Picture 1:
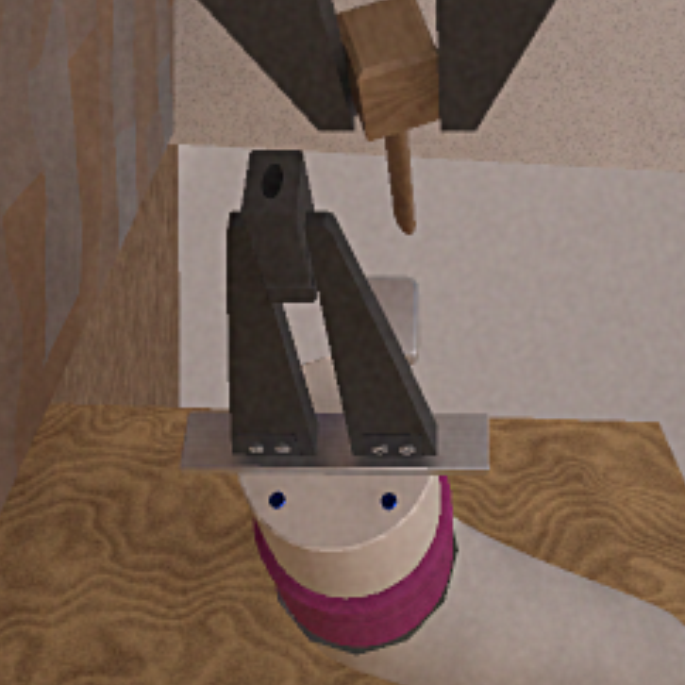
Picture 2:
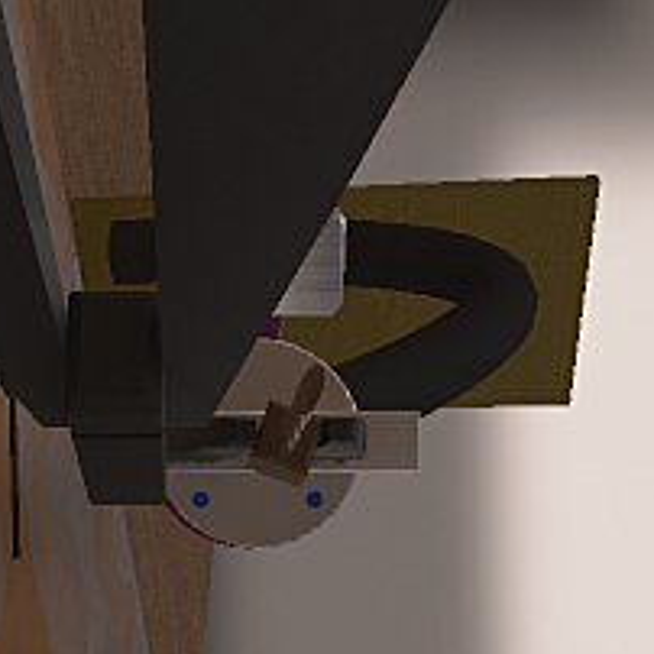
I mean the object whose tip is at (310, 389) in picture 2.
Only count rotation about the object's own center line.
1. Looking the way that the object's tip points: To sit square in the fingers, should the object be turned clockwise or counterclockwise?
Clockwise
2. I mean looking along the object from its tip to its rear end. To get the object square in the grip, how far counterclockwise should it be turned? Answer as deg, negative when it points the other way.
20
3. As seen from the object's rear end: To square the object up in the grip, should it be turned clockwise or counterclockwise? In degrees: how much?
Clockwise, 20°
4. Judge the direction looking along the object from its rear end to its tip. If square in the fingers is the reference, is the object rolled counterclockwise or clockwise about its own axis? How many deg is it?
Counterclockwise, 20°
